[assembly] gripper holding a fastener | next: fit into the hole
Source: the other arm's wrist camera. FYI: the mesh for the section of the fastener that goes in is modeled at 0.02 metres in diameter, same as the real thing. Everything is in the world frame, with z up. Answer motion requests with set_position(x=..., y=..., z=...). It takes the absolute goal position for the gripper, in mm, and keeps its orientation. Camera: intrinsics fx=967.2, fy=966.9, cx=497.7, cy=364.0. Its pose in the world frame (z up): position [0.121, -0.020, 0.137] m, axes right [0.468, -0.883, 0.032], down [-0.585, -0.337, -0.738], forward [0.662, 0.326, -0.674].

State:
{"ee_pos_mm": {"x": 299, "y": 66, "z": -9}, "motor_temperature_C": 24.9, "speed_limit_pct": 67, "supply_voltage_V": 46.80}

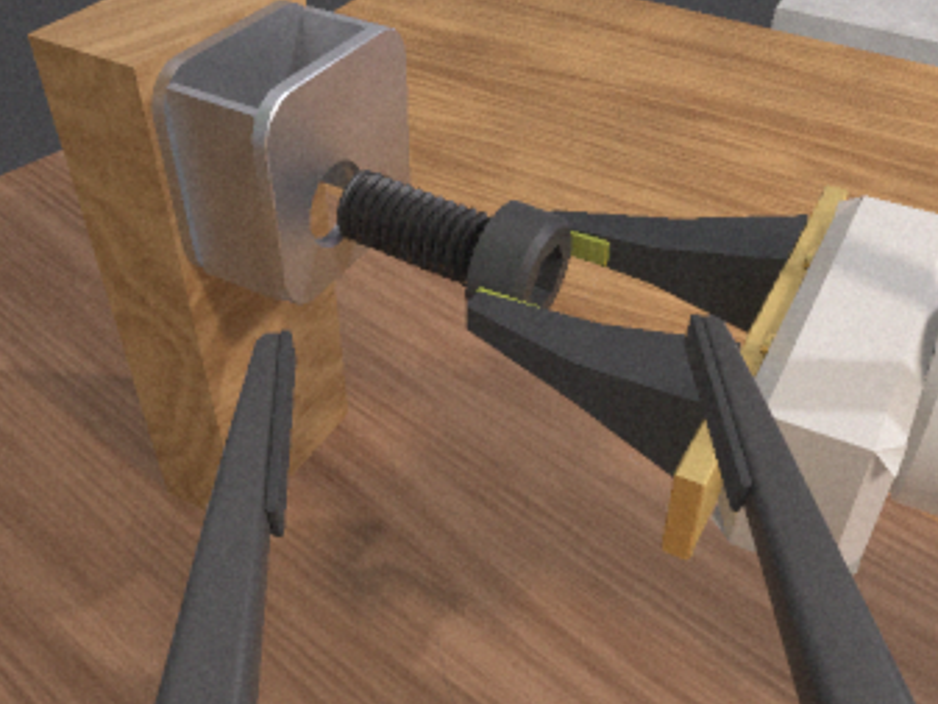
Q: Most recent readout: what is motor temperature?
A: 24.9 C
